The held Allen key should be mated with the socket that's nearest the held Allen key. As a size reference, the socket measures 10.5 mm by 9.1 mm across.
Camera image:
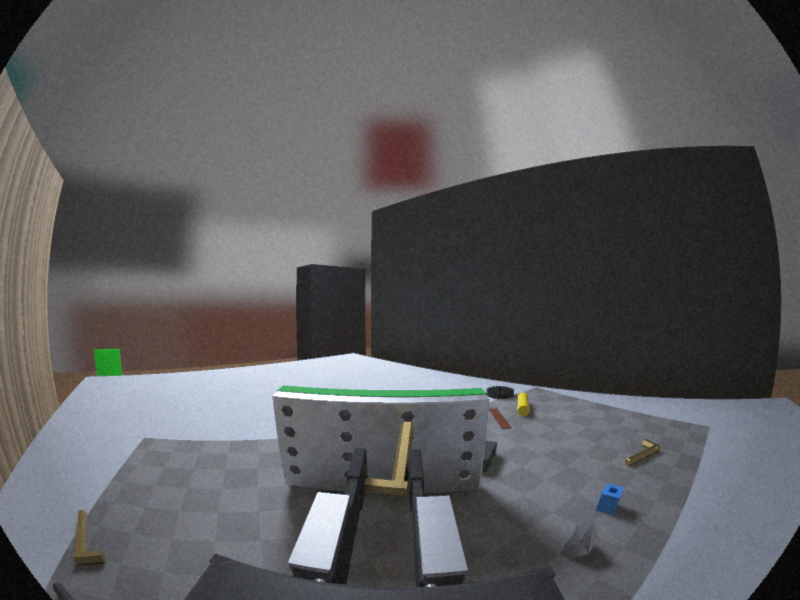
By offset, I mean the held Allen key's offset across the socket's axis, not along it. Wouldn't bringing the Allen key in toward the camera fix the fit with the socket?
Yes

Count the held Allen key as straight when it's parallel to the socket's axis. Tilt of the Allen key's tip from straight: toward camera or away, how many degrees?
Toward, 19°

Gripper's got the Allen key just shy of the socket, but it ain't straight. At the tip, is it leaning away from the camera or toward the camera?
Toward

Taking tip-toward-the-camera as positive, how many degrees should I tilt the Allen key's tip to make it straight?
-19 degrees

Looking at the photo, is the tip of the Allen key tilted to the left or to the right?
To the right.
